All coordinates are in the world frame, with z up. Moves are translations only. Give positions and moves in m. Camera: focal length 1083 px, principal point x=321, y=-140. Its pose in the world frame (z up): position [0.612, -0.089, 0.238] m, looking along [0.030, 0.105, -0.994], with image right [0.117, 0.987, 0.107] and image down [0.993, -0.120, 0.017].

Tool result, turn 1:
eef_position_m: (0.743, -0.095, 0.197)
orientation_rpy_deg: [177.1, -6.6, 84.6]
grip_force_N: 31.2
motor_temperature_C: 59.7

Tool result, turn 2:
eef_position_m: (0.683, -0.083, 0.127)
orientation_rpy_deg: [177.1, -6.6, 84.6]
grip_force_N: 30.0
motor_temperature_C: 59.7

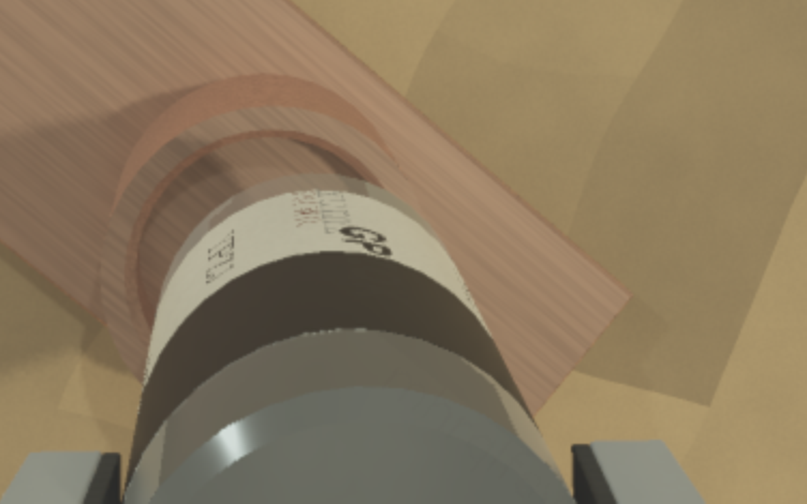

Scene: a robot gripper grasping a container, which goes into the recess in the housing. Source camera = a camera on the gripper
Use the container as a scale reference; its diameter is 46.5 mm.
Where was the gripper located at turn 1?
(0.743, -0.095, 0.197)
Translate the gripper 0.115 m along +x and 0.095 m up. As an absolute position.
(0.798, -0.083, 0.222)
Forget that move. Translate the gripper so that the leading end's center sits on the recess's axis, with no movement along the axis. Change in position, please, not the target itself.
(0.007, -0.005, 0.000)
